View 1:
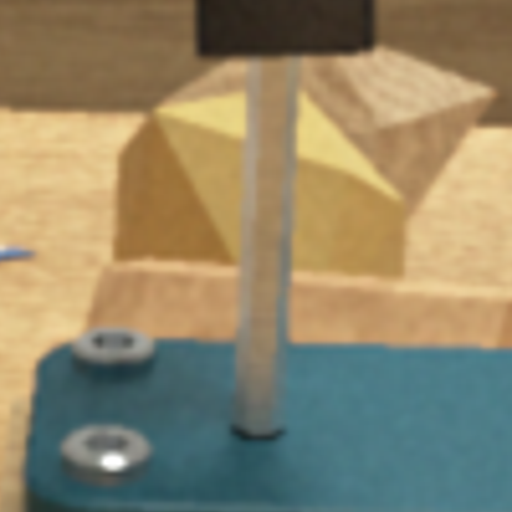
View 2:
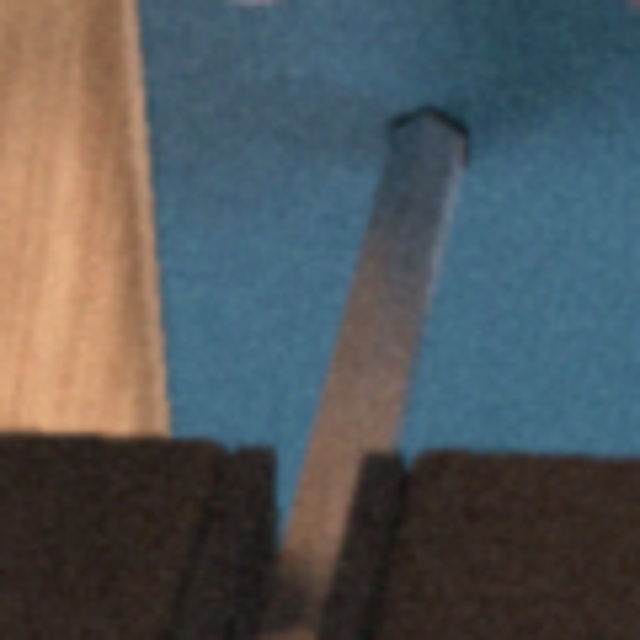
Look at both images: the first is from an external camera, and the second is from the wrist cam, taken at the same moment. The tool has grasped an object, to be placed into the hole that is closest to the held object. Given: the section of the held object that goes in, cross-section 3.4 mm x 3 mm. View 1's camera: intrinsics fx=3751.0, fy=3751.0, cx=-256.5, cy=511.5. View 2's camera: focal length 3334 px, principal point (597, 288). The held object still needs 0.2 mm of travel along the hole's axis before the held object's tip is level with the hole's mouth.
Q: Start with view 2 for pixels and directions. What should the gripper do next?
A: It's lined up and straight, so slide it straight in.
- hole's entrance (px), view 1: (257, 429)
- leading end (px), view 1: (258, 427)
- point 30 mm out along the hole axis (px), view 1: (275, 4)
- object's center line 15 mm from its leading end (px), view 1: (267, 220)
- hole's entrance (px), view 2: (428, 144)
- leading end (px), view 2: (427, 147)
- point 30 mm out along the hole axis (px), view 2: (328, 558)
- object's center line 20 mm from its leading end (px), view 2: (365, 404)
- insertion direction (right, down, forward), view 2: [0.07, -0.52, 0.85]
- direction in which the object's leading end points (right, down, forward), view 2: [0.07, -0.52, 0.85]
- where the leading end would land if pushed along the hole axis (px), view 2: (428, 145)
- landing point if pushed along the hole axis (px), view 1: (258, 429)
